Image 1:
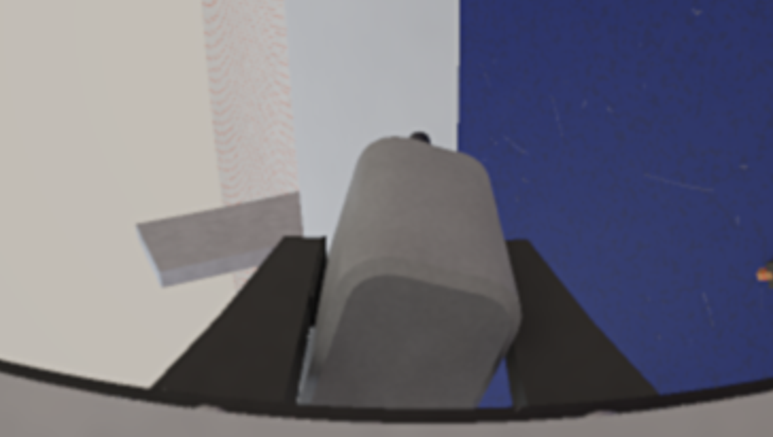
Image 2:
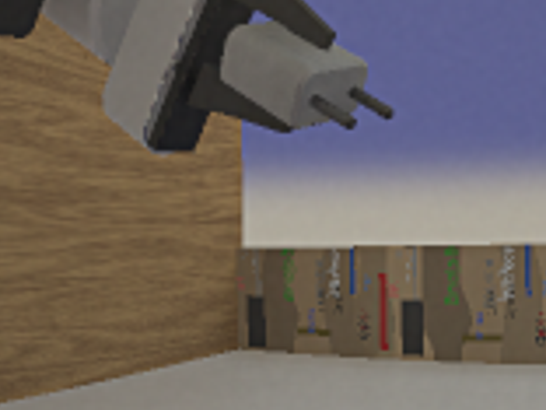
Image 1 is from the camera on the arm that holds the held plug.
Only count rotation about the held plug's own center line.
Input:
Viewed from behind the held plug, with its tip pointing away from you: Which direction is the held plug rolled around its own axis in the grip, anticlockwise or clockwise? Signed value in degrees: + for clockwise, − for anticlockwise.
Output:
16
